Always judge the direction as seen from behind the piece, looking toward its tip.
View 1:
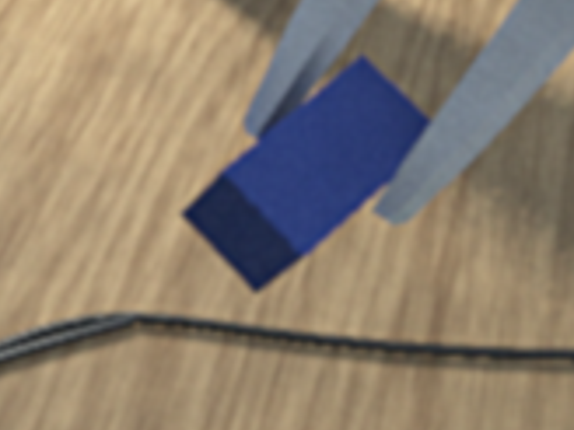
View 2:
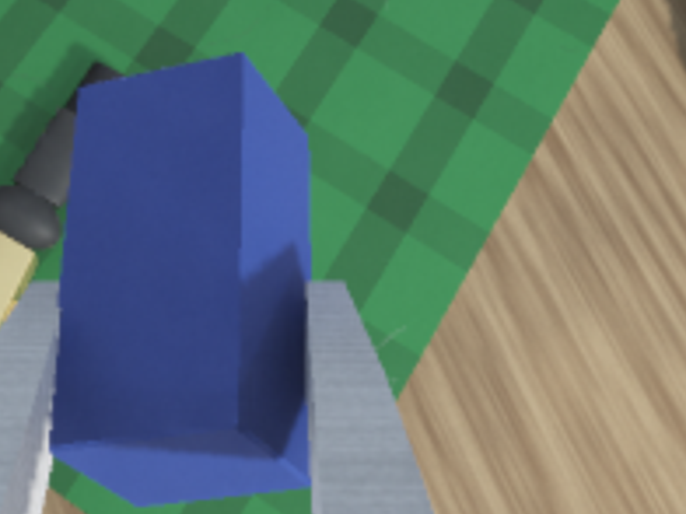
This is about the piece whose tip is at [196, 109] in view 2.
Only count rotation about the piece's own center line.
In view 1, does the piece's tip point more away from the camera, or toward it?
Toward
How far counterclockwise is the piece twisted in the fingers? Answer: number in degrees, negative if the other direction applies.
+22
